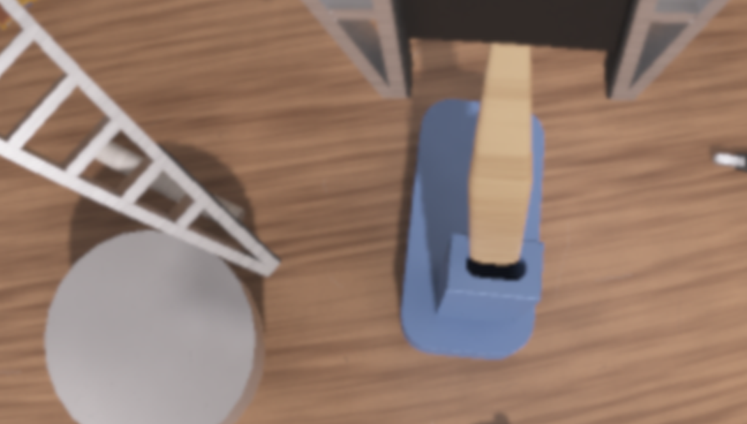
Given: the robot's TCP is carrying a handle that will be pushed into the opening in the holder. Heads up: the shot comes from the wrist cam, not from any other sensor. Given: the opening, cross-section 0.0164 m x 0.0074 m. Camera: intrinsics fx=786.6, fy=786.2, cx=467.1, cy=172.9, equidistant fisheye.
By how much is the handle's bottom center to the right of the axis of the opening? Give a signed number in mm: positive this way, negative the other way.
-1

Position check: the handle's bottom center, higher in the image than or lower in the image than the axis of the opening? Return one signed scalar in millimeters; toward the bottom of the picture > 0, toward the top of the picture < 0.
-1

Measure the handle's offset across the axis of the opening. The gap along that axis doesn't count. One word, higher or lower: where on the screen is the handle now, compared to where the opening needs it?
higher

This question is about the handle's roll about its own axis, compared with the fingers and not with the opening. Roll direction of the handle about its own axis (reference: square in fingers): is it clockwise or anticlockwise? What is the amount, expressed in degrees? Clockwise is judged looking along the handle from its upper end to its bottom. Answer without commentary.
3.6° clockwise

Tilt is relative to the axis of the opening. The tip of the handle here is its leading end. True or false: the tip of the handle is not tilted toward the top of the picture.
True

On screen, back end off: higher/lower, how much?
Higher, 5.3°
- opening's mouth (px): (496, 266)
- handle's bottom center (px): (494, 258)
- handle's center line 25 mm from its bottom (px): (496, 224)
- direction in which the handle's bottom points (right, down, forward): [0.01, 0.41, 0.91]
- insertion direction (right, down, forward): [-0.10, 0.33, 0.94]
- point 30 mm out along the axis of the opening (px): (514, 237)

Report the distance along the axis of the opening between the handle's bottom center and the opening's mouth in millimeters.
Can't tell exactly from nearly end-on: about 0 to 12 mm. A look from the side would help.
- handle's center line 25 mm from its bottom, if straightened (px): (509, 234)
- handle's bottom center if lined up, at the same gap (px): (497, 264)
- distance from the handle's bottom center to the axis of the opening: 2 mm
